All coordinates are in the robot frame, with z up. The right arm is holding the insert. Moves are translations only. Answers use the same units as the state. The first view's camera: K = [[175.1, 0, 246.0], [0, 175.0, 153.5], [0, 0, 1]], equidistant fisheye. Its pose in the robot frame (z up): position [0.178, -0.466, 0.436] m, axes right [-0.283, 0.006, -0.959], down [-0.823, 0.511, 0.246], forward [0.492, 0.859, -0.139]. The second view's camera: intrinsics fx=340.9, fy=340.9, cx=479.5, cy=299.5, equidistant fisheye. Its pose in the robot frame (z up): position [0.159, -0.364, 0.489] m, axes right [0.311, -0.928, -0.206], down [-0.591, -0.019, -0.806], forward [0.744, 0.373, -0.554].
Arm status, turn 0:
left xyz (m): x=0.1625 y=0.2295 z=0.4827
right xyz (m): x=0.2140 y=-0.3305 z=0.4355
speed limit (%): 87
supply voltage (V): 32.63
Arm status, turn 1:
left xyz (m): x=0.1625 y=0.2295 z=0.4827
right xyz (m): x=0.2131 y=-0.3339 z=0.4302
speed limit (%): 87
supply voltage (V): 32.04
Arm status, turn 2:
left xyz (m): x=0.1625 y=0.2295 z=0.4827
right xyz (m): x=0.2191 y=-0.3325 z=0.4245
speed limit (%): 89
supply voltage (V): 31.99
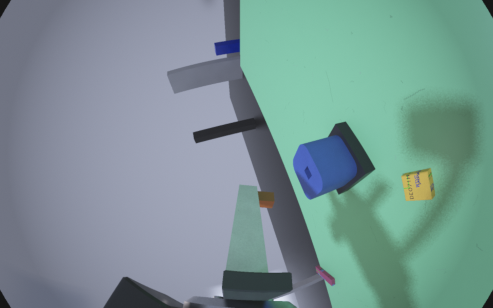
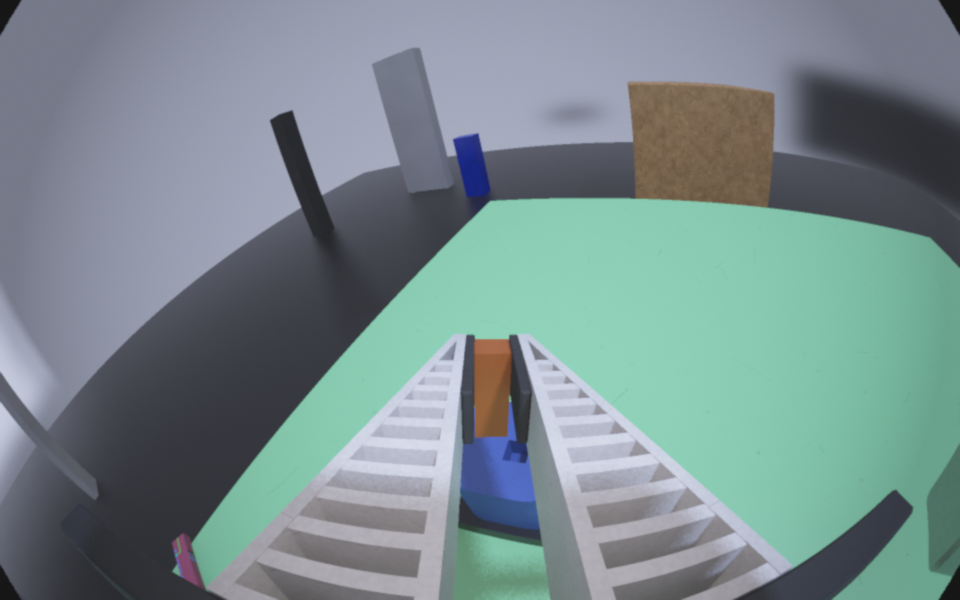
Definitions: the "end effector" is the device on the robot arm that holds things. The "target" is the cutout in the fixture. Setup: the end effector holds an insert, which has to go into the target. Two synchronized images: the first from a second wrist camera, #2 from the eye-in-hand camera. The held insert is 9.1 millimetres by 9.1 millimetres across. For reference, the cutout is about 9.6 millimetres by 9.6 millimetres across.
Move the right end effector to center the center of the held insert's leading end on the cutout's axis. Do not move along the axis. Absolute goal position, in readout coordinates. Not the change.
x=0.2323 y=-0.3320 z=0.4245
